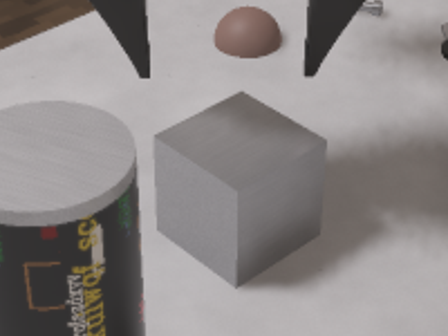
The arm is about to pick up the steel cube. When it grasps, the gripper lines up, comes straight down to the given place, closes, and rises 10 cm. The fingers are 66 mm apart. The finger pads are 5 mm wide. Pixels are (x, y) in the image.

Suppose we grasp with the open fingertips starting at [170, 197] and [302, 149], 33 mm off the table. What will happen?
It's held firmly, and lifts cleanly.
